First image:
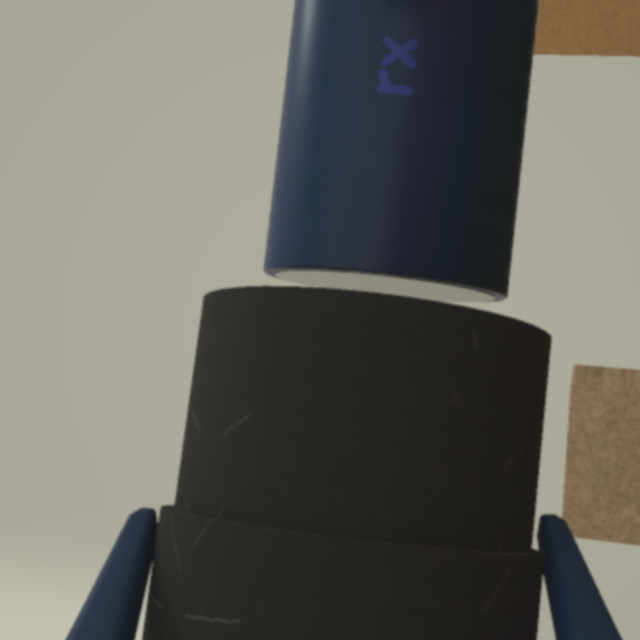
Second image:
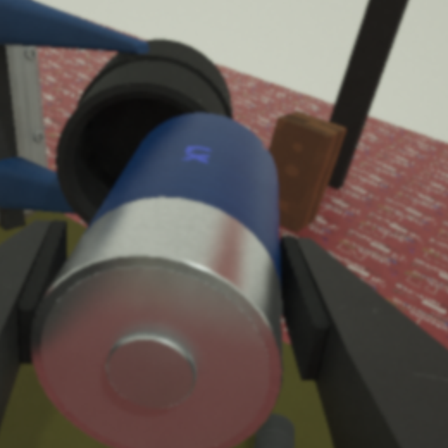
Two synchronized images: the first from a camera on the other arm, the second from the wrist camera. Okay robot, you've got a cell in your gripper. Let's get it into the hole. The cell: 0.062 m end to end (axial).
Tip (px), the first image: [384, 287]
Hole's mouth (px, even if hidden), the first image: [376, 322]
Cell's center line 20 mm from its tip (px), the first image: [400, 141]
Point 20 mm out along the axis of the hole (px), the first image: [395, 162]
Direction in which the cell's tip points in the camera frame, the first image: [-0.11, 0.99, -0.05]
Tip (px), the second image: [203, 183]
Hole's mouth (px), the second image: [142, 169]
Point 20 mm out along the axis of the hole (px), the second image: [131, 205]
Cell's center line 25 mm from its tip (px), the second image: [188, 236]
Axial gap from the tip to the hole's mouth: 7.0 mm
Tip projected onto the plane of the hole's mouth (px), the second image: [203, 172]
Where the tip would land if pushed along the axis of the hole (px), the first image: [378, 338]

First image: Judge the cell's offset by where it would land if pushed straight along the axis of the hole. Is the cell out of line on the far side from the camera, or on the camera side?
On the far side from the camera, 14.5 mm.

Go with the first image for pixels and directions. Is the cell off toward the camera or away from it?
away

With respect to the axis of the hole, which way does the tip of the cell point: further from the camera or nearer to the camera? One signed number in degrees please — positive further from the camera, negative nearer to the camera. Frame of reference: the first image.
5.0

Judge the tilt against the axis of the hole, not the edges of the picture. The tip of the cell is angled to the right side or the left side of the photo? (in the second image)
It is angled to the right side.

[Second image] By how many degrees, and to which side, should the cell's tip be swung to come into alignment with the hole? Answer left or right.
5.0 degrees, left
